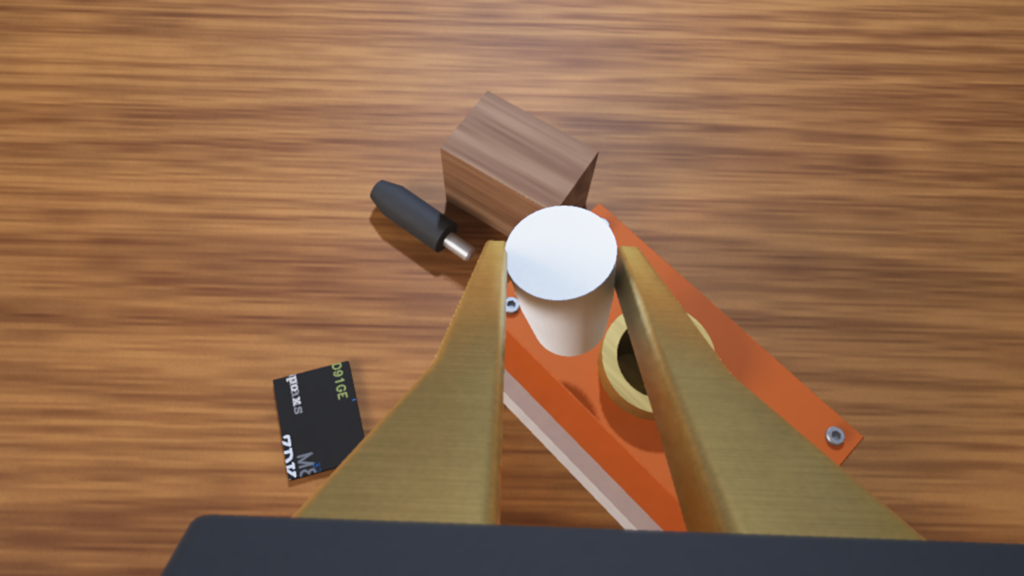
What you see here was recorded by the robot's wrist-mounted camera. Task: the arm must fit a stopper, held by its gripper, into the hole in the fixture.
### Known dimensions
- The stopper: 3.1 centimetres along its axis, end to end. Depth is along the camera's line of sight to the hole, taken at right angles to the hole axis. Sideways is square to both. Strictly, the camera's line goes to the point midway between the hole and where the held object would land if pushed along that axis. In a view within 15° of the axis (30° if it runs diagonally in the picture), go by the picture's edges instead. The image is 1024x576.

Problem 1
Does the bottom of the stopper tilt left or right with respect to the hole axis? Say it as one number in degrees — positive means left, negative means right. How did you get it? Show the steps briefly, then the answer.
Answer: Bottom at (570, 323)
30 mm back along its center line: (560, 252)
If it were straight, that would be at (586, 270)
The difference has a component of 31.6 px left
At about 5.11 px/mm, that's 31.6 / 5.11 = 6.2 mm
Its tail end leans asin(6.2 / 30) = 12° that way, so its bottom points right
Answer: -12
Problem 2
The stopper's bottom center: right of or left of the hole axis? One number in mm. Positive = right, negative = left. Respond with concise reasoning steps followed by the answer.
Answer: Bottom at (570, 323), hole at (659, 356)
Gap along the axis ≈ 10.6 mm
Pushed straight in, it lands at (565, 337)
Its miss has a component of 92.0 px left
Scale that way ≈ 4.12 px/mm
Offset = 92.0 / 4.12 = 22.3 mm
Answer: -22.3
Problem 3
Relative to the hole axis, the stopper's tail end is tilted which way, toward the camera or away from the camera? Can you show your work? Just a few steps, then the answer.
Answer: Bottom at (570, 323)
30 mm back along its center line: (560, 252)
If it were straight, that would be at (586, 270)
The difference has a component of 5.7 px away from the camera
At about 4.66 px/mm, that's 5.7 / 4.66 = 1.2 mm
Its tail end leans asin(1.2 / 30) = 2° that way, so its bottom points toward the camera
Answer: away
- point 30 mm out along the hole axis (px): (691, 313)
